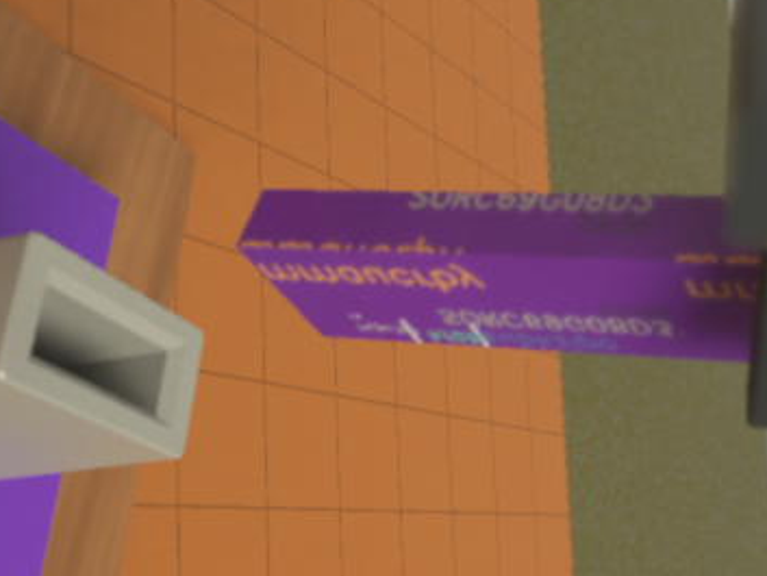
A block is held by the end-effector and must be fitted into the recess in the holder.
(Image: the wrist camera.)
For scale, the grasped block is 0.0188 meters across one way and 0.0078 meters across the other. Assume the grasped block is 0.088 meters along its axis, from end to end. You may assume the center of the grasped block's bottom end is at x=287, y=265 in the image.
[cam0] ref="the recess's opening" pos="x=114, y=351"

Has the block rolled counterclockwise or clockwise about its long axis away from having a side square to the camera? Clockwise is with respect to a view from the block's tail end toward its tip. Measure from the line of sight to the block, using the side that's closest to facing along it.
Clockwise
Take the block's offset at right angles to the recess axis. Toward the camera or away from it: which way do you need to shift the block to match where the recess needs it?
Toward
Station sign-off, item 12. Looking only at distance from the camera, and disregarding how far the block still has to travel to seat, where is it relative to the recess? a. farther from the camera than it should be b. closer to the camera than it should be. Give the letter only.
a
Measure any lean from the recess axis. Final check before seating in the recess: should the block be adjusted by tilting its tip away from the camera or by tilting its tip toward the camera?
It should be adjusted by tilting its tip 4° toward the camera.
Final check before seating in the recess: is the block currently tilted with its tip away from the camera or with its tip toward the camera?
It is tilted with its tip 4° away from the camera.
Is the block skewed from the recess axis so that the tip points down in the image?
No
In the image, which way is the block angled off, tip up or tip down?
Tip up
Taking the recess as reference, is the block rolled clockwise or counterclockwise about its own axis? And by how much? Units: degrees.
Clockwise, 9°
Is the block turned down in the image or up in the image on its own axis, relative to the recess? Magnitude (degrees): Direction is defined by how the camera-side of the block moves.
Up, 9°
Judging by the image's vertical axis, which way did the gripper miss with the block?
Up
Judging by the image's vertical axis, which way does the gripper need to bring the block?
Down
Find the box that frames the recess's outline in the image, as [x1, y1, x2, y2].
[40, 281, 177, 414]
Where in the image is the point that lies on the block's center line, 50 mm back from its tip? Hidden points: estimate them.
x=691, y=281
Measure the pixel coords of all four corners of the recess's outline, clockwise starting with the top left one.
x=57, y=281, x=177, y=349, x=165, y=414, x=40, y=353
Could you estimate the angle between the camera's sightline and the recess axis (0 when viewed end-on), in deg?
49°
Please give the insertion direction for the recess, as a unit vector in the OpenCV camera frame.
[-0.95, 0.12, 0.27]
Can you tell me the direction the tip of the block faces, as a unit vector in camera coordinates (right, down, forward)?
[-0.95, -0.06, 0.32]
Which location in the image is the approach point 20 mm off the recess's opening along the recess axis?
x=262, y=329
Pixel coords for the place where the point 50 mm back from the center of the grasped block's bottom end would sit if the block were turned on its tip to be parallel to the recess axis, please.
x=696, y=198
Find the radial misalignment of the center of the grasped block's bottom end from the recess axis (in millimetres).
10.5 mm
